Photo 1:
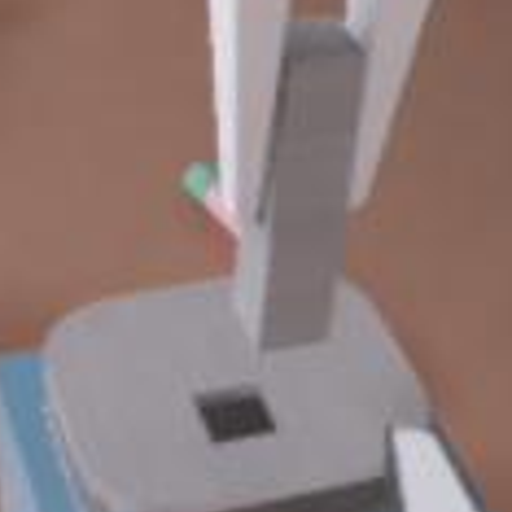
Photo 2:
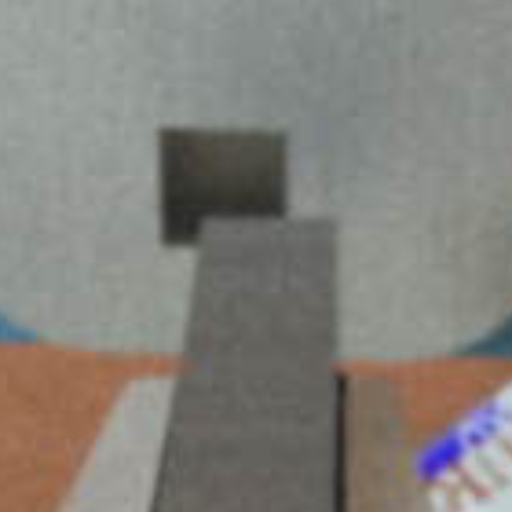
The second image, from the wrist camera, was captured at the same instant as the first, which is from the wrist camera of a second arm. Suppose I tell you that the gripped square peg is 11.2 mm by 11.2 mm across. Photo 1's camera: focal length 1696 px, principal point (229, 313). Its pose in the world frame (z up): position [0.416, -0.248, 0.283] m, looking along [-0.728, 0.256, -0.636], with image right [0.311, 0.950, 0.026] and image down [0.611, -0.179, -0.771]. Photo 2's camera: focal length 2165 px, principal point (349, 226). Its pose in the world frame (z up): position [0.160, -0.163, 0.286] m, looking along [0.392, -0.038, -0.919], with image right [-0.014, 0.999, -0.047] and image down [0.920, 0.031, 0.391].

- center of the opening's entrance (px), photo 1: (237, 412)
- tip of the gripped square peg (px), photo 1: (279, 326)
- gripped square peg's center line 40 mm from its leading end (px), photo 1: (307, 98)
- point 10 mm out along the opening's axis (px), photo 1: (239, 364)
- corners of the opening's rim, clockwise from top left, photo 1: (190, 395), (260, 381), (285, 430), (213, 445)
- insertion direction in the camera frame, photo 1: [-0.03, 0.77, 0.64]
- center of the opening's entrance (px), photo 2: (223, 189)
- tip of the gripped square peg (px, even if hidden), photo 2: (272, 275)
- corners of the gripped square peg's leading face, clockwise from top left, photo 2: (210, 220), (332, 220), (332, 329), (213, 329)
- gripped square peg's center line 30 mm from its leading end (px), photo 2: (257, 455)
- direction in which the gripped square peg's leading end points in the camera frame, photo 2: [0.00, -0.41, 0.91]
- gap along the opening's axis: 16.7 mm
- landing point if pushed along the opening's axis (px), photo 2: (287, 199)
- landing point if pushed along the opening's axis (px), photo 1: (274, 408)
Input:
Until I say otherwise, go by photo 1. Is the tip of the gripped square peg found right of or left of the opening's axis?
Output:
right
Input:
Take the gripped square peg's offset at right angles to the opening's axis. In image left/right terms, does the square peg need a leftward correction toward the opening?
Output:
Yes
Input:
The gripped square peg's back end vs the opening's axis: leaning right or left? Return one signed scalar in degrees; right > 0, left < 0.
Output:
3
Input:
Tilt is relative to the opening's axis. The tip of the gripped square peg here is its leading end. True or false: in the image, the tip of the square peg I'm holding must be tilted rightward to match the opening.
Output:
True
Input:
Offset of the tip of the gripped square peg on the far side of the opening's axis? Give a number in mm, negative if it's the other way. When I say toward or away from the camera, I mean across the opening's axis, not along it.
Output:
1.3
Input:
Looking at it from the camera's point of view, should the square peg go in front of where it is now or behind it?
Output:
front
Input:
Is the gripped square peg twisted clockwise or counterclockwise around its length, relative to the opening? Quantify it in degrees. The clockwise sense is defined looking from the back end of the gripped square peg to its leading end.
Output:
counterclockwise, 1°
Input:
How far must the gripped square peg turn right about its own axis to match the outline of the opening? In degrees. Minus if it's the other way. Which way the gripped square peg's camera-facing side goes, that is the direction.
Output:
-1
